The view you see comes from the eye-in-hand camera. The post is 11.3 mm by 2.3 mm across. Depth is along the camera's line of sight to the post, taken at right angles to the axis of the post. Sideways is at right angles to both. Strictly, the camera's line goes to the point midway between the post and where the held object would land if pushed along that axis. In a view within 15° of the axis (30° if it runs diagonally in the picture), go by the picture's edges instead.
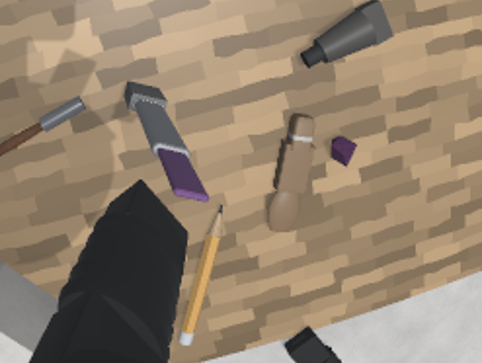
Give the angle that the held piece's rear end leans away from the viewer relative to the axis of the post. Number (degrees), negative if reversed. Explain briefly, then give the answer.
Leading end at [149, 218]
50 mm back along its center line: [120, 311]
If it were straight, that would be at [174, 319]
The difference has a component of 20.8 px toward the viewer
At about 3.91 px/mm, that's 20.8 / 3.91 = 5.3 mm
Its rear end leans asin(5.3 / 50) = 6° that way, so its leading end points away from the viewer
Answer: -6

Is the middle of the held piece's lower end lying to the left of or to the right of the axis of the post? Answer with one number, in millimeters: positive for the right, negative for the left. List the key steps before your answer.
Leading end at [149, 218], post at [191, 196]
Gap along the axis ≈ 6.1 mm
Pushed straight on, it lands at [146, 210]
Its miss has a component of 47.2 px to the left
Scale that way ≈ 3.37 px/mm
Offset = 47.2 / 3.37 = 14.0 mm
Answer: -14.0

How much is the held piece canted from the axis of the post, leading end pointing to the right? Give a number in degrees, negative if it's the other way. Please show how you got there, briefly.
Leading end at [149, 218]
50 mm back along its center line: [120, 311]
If it were straight, that would be at [174, 319]
The difference has a component of 48.5 px to the left
At about 4.76 px/mm, that's 48.5 / 4.76 = 10.2 mm
Its rear end leans asin(10.2 / 50) = 12° that way, so its leading end points to the right
Answer: 12

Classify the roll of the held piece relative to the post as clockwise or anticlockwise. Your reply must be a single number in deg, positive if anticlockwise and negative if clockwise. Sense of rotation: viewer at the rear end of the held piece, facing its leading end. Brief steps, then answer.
Across its leading end, its midline runs from [124, 191] to [173, 246]
Matched to the post, that would run from [113, 207] to [185, 230]
So it's rolled about 34° clockwise
Answer: -34

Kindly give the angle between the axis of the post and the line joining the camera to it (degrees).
25

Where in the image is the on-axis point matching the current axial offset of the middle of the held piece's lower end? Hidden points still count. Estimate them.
[195, 204]

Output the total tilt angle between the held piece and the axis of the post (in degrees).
13

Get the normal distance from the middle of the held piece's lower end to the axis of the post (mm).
14.0
